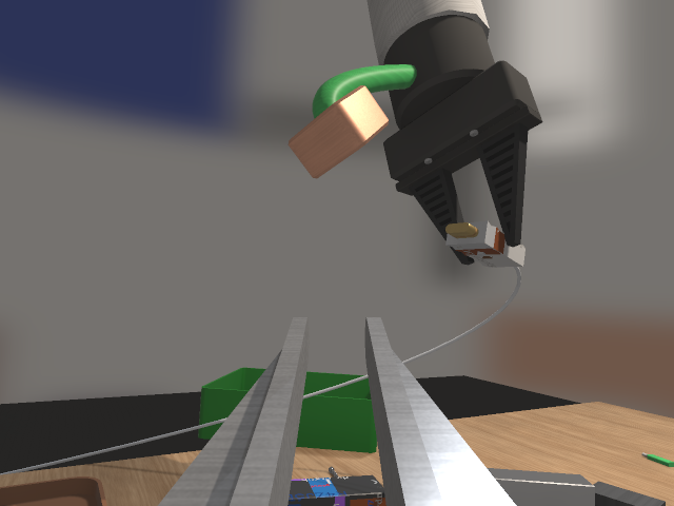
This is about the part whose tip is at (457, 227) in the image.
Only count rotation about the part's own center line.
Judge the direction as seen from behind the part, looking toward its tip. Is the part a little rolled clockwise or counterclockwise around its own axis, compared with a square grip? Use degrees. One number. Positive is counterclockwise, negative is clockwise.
19
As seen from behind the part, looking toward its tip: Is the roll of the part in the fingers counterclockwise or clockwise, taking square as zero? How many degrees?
counterclockwise, 19 deg
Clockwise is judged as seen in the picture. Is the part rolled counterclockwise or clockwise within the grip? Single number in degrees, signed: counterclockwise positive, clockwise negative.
-19
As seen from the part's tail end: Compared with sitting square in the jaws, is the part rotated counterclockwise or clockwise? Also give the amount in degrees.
counterclockwise, 19 deg
